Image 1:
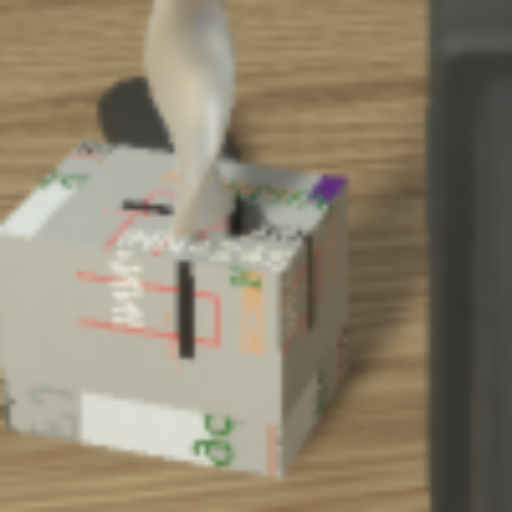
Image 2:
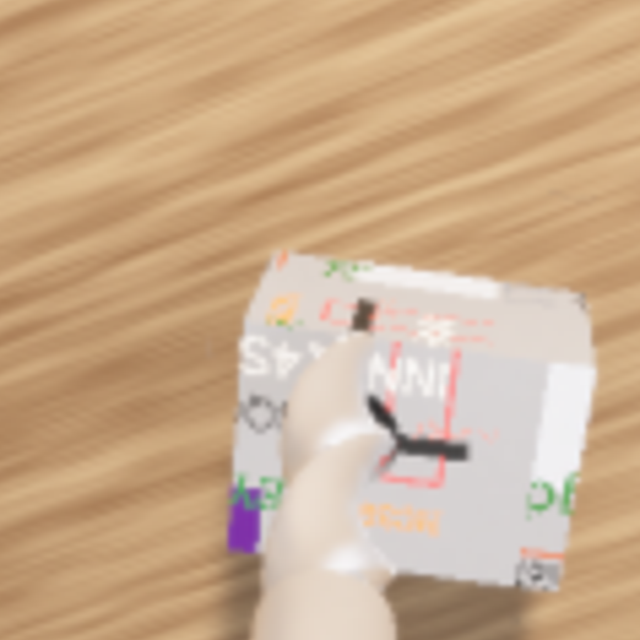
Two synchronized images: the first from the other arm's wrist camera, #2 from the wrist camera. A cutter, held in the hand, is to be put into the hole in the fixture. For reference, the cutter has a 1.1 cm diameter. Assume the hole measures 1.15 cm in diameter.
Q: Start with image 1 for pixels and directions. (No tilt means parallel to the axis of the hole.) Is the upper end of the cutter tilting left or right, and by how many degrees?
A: Left, 3 degrees

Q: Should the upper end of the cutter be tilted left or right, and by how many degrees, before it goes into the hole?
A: Right, 3 degrees

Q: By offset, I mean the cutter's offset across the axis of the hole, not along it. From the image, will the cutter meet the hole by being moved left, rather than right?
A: No

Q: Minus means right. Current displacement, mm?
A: 2.2 mm

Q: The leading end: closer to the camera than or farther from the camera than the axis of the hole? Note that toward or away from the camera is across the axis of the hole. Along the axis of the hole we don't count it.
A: closer

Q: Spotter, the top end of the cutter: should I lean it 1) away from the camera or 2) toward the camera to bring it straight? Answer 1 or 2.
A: 2

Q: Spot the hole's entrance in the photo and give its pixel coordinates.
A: [219, 218]

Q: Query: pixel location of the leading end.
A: [201, 219]

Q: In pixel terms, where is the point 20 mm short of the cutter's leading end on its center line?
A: [190, 65]

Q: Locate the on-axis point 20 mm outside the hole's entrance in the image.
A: [216, 71]

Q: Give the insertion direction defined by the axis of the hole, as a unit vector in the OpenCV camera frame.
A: [0.00, 0.96, 0.28]

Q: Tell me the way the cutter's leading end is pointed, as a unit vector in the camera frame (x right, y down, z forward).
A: [0.05, 0.97, 0.24]

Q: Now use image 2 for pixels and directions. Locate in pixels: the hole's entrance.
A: [347, 438]

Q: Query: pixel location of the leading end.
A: [342, 375]

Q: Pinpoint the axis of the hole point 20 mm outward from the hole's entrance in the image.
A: [331, 510]

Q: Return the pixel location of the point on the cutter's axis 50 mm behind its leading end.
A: [326, 597]

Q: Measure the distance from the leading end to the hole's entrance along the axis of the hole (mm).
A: 4.3 mm

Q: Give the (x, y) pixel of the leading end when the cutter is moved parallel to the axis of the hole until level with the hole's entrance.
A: [345, 362]

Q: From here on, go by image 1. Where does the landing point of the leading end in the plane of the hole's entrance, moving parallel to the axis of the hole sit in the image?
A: [202, 250]
